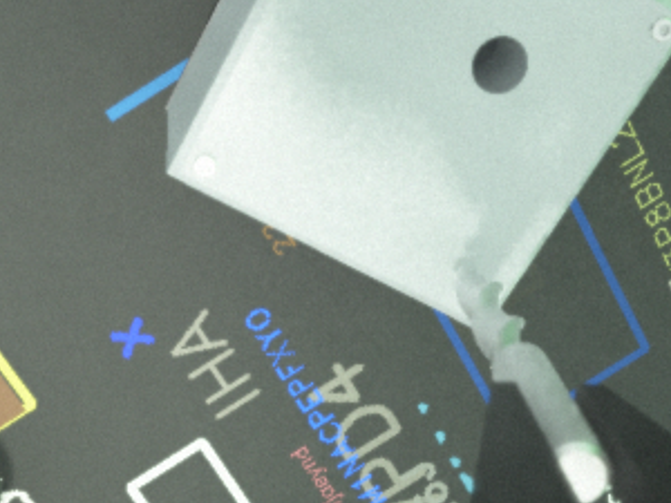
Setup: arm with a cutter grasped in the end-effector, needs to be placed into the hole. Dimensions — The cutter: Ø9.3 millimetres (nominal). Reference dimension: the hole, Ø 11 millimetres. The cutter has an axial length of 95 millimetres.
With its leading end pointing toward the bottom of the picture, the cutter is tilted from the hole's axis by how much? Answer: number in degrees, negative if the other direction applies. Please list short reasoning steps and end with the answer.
Leading end at (474, 282)
50 mm back along its center line: (517, 363)
If it were straight, that would be at (540, 395)
The difference has a component of 32.2 px toward the top of the picture
At about 5.4 px/mm, that's 32.2 / 5.4 = 6.0 mm
Its tail end leans asin(6.0 / 50) = 7° that way, so its leading end points toward the bottom of the picture
So: 7

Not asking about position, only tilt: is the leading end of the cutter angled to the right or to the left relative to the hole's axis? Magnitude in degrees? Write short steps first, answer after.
Leading end at (474, 282)
50 mm back along its center line: (517, 363)
If it were straight, that would be at (540, 395)
The difference has a component of 26.1 px to the left
At about 5.92 px/mm, that's 26.1 / 5.92 = 4.4 mm
Its tail end leans asin(4.4 / 50) = 5° that way, so its leading end points to the right
So: 5° right

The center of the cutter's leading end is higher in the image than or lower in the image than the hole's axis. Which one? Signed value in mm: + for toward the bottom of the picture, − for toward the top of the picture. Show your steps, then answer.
Leading end at (474, 282), hole at (499, 65)
Gap along the axis ≈ 4.7 mm
Pushed straight in, it lands at (469, 273)
Its miss has a component of 208.3 px toward the bottom of the picture
Scale that way ≈ 4.91 px/mm
Offset = 208.3 / 4.91 = 42.4 mm
So: 42.4

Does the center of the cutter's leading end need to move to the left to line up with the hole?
no
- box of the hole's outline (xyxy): [471, 36, 528, 94]
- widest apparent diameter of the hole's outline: 61 px
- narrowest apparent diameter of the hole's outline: 54 px
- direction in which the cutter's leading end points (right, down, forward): [0.01, -0.37, 0.93]
